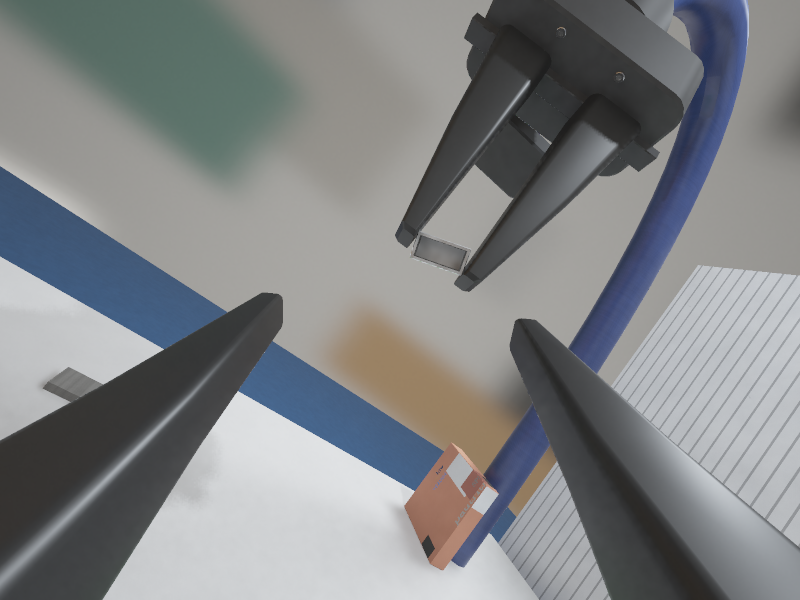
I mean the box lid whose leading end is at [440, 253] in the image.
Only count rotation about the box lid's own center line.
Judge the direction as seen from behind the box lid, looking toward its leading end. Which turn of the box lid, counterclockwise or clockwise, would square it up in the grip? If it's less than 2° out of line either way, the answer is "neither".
Counterclockwise
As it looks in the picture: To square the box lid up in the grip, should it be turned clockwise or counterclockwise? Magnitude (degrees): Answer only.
18° clockwise
